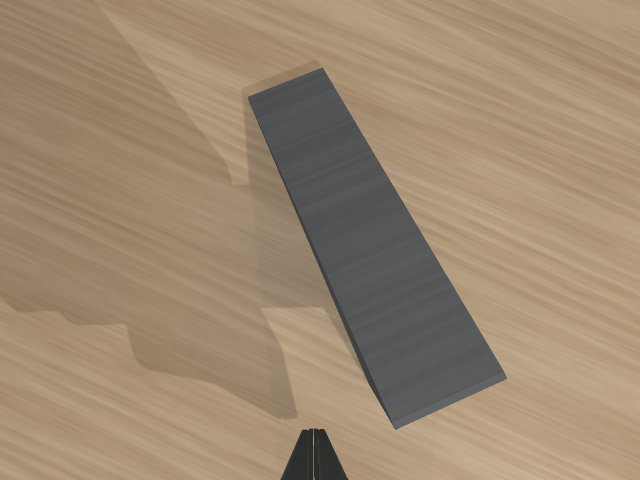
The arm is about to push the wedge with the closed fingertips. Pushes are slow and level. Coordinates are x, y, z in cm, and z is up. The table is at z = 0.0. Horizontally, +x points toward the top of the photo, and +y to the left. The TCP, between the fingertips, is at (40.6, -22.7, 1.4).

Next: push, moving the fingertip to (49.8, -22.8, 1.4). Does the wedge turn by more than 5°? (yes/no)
yes

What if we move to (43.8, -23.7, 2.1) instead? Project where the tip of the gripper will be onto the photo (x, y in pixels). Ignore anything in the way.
(346, 356)
